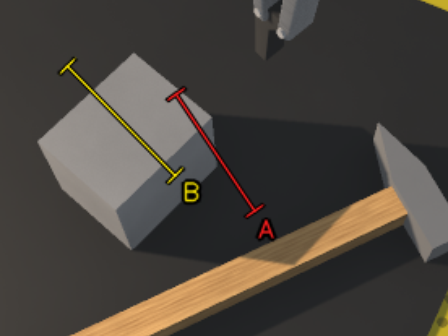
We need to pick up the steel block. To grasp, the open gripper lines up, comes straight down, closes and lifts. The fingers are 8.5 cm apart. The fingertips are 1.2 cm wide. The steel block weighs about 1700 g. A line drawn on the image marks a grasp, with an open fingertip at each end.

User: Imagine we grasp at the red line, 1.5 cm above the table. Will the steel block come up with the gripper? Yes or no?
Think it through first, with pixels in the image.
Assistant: Open fingertips: [176, 94] and [254, 211]
Way in: clear.
The fingers overlap it by 3.9 cm from their tips.
They meet a corner or a slope.
That's too steep for friction to hold.
Answer: No
